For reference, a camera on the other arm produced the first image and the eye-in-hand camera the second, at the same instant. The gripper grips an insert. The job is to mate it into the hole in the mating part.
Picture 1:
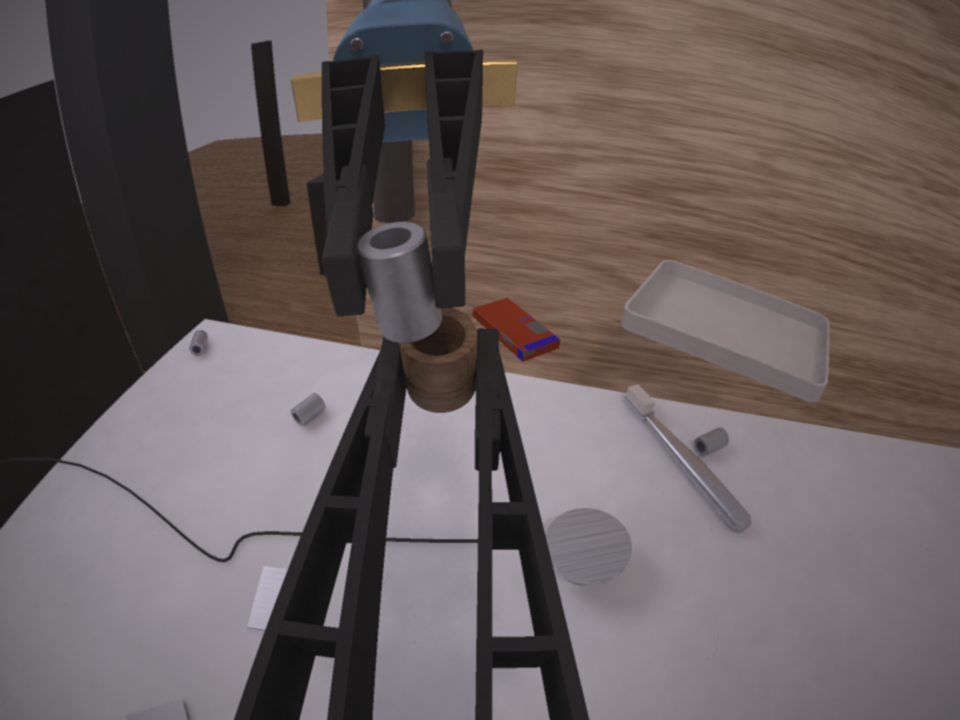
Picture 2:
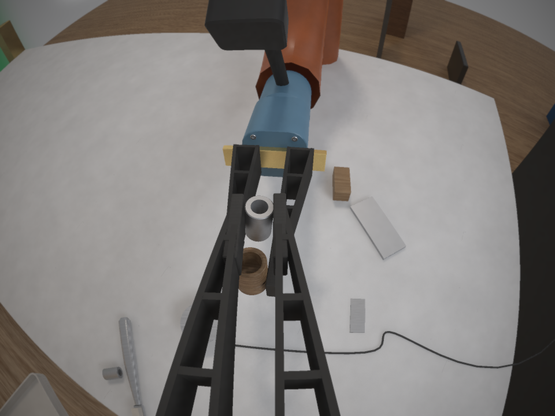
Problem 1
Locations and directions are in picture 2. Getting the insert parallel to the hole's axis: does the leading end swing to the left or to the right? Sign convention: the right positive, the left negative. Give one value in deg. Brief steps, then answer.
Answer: Leading end at (258, 230)
20 mm back along its center line: (259, 208)
If it were straight, that would be at (255, 204)
The difference has a component of 3.3 px to the right
At about 2.05 px/mm, that's 3.3 / 2.05 = 1.6 mm
Its tail end leans asin(1.6 / 20) = 5° that way, so its leading end points to the left
Answer: 5

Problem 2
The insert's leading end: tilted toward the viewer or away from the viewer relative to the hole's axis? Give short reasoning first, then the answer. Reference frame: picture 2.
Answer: If it were straight, the insert would be seen about 39° from end-on
It's seen about 32° from end-on
Its tail end leans 39 - 32 = 7° toward the viewer, so its leading end points away from the viewer
Answer: away

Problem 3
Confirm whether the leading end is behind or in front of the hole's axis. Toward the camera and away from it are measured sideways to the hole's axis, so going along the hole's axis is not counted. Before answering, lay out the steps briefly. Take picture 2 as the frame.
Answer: Picture 2: leading end at (258, 230), hole at (248, 261)
Picture 1: leading end at (410, 321), hole at (437, 332)
Let g be the gap along the axis, d the offset away from picture 2's camera, and s the offset to the right in picture 2
s ≈ 7.5 mm
In picture 2 it looks 15.9 mm out along the axis: 0.55 g + 0.83 d - 0.03 s = 15.9
In picture 1 it looks 2.9 mm out along the axis: 0.69 g - 0.72 d - 0.12 s = 2.9
Solving: g = 15.2 mm, d = 9.3 mm
Answer: behind
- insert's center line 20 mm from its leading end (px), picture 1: (392, 244)
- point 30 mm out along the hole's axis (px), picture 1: (431, 238)
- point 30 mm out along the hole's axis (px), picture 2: (243, 227)
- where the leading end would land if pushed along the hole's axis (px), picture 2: (259, 246)
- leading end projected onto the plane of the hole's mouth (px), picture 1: (416, 364)
